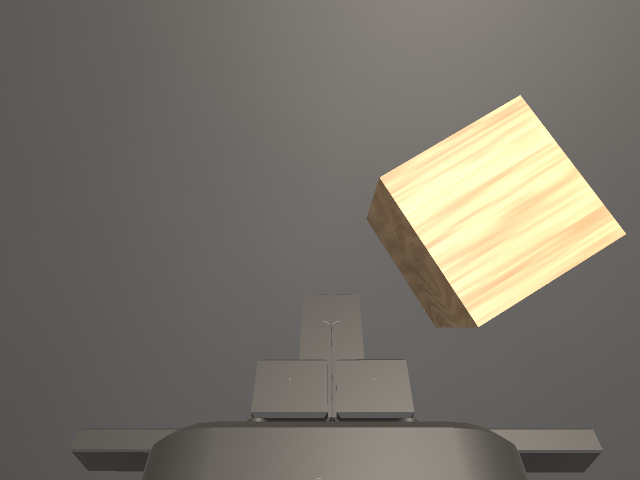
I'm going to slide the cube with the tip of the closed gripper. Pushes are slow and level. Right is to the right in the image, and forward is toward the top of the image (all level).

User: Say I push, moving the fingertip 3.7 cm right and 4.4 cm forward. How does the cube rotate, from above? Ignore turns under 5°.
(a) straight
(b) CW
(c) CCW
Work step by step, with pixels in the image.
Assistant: The push goes from (331, 310) to (436, 183).
In the image, it goes mostly up.
The center of mass is at (472, 225). Projected to the push's height, it's at (480, 219).
The push's line passes left of the center of mass.
Pushing up, left of the center of mass, turns it clockwise.
Answer: b

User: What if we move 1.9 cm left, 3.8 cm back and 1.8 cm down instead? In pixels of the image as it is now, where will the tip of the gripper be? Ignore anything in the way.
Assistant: (278, 419)

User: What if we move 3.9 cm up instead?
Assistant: (331, 304)

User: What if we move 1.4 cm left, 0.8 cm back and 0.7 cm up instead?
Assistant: (288, 335)

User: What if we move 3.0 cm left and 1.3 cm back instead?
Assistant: (242, 349)
